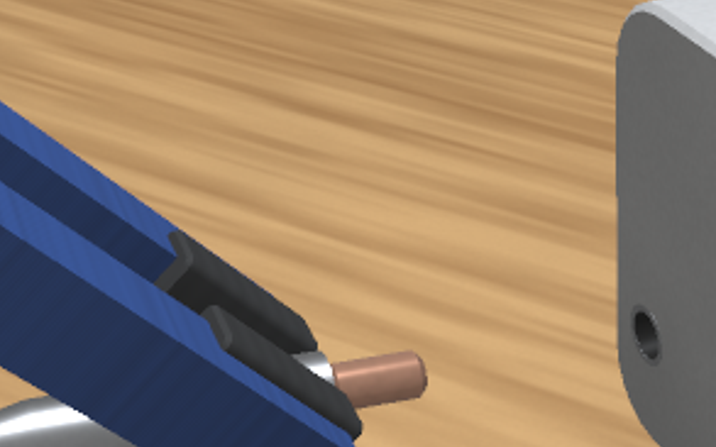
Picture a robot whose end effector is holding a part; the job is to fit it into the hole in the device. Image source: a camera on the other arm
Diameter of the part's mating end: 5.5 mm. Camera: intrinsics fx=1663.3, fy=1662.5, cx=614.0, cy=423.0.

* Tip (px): (421, 372)
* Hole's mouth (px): (646, 335)
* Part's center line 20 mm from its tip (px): (245, 403)
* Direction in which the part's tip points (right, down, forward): [0.91, -0.18, 0.38]
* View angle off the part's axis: 74 degrees
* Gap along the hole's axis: 30 mm
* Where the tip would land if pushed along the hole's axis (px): (653, 303)
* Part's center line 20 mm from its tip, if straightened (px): (250, 423)
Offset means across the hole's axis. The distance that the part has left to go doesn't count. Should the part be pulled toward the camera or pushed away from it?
pushed
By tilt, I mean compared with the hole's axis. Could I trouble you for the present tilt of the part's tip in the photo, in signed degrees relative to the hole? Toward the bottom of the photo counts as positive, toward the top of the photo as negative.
+6°
